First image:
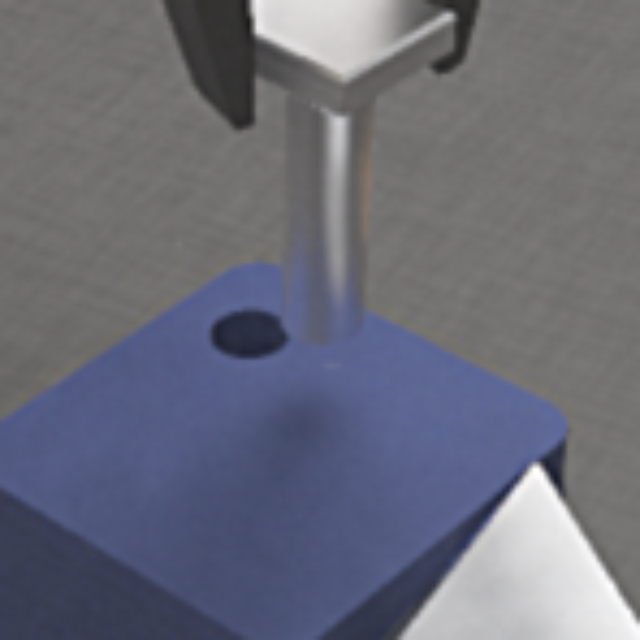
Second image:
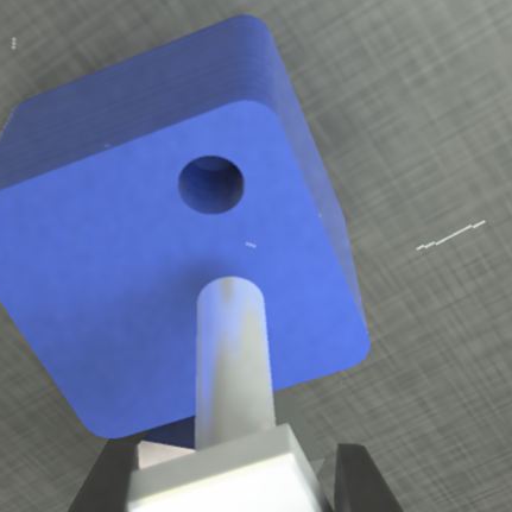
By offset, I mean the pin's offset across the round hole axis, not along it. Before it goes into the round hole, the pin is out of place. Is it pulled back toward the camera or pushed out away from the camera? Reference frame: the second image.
Pushed out

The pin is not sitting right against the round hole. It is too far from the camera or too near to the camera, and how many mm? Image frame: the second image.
Too far from the camera, by 12.3 mm.

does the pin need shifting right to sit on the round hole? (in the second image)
no

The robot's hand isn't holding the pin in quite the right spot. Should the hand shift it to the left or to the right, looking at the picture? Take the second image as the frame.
It should shift it to the left.

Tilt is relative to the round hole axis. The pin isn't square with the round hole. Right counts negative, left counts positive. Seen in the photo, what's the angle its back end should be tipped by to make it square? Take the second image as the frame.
2°

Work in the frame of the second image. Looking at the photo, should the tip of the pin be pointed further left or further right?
It should be pointed further right.

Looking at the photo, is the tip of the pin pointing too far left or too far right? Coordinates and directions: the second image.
It's pointing too far left.
